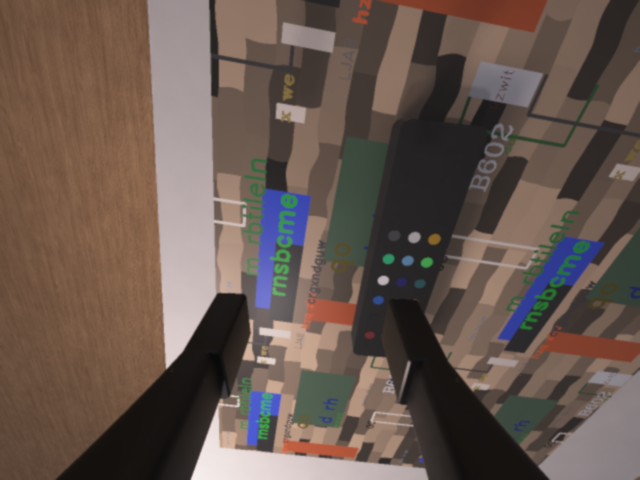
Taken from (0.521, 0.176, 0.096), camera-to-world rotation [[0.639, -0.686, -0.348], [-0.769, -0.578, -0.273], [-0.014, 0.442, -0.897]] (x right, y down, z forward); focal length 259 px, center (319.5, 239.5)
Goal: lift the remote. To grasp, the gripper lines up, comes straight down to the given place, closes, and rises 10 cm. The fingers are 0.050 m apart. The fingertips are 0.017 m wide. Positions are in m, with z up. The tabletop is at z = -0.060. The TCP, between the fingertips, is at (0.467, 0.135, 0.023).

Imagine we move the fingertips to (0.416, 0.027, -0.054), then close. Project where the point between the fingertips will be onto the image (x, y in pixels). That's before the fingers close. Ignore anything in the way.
(380, 352)

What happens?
A finger catches its edge, and pushes it aside.

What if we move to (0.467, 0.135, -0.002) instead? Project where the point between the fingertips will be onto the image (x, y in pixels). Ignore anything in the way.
(318, 279)
